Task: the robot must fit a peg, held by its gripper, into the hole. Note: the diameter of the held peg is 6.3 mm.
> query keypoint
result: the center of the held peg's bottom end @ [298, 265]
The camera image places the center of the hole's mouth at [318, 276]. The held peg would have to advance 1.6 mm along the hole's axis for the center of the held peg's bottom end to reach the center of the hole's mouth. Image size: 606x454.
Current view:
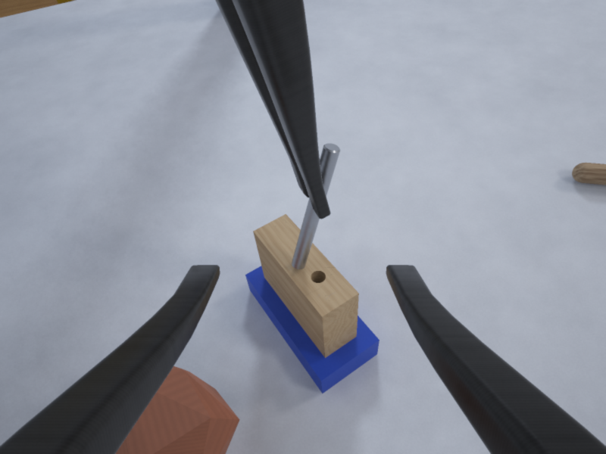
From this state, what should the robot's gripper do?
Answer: Tilt the peg's top 17° left and 9° toward the camera, pivoting on its leading end. Move the peg 8 mm right and 6 mm toward the camera. Then push it straight in.
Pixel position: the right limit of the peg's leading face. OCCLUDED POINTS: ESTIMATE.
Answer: [303, 265]
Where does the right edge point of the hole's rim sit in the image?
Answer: [325, 276]
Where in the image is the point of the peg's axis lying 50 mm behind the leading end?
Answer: [325, 170]
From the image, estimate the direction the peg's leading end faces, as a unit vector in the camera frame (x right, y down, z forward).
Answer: [-0.21, 0.76, 0.61]
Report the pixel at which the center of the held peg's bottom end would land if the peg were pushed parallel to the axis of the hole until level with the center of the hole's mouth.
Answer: [298, 267]
